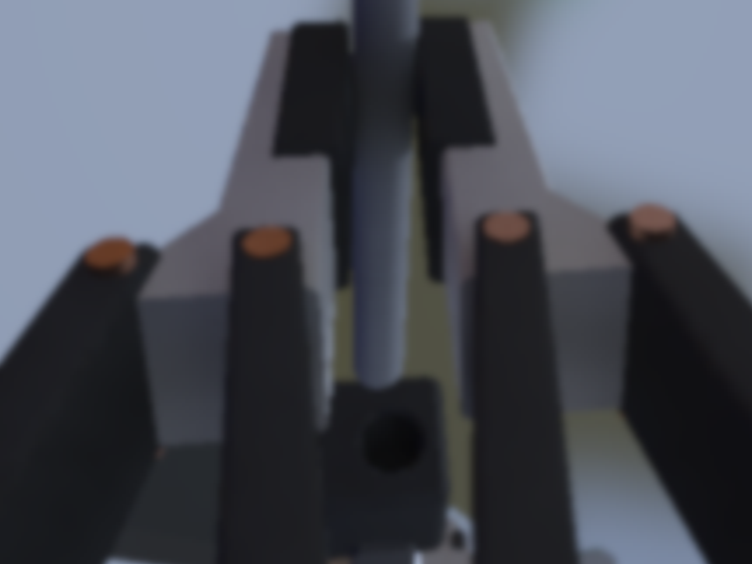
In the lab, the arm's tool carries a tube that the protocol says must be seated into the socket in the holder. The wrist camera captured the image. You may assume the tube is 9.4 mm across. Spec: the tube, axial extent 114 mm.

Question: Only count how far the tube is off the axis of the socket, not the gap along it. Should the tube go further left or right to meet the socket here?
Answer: right

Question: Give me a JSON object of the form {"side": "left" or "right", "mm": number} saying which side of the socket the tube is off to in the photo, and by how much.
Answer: {"side": "left", "mm": 3.0}

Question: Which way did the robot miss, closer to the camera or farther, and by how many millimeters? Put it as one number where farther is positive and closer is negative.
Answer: +2.6 mm
